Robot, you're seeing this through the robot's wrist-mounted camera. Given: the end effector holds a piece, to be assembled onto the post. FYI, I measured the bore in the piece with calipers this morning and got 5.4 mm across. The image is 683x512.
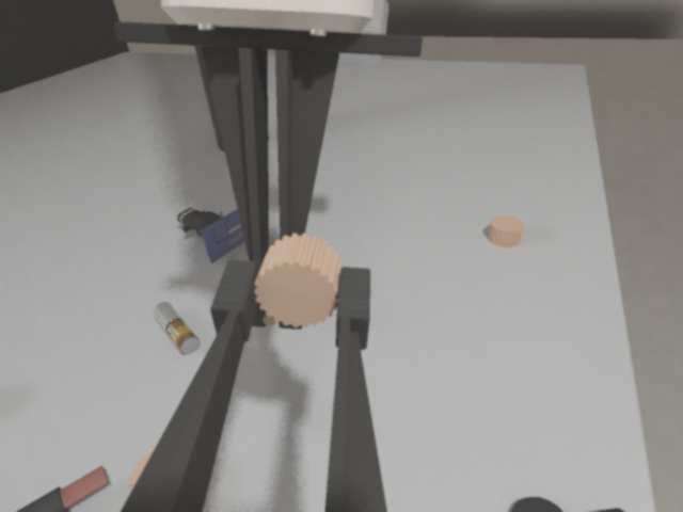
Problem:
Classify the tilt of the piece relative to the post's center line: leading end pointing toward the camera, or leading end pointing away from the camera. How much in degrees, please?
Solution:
0°

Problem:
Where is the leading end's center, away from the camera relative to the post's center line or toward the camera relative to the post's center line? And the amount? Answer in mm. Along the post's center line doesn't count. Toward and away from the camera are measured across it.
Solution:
Toward, 31.9 mm

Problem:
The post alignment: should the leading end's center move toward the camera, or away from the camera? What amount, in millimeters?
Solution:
Away, 31.9 mm

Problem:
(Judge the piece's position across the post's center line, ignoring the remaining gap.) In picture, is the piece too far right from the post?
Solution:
Yes

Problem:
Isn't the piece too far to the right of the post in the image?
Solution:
Yes

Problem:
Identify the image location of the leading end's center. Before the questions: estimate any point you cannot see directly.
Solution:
(304, 266)

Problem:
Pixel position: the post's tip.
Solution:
(269, 320)

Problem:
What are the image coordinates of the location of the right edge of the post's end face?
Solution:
(275, 322)

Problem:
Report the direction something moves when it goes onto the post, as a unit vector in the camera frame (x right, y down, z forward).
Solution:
[0.06, -0.58, 0.81]

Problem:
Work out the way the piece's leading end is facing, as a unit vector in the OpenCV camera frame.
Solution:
[0.09, -0.57, 0.82]

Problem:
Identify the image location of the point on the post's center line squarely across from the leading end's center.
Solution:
(268, 323)

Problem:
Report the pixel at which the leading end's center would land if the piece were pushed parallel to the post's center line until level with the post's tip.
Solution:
(304, 264)

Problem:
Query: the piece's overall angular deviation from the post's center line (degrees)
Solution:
2°
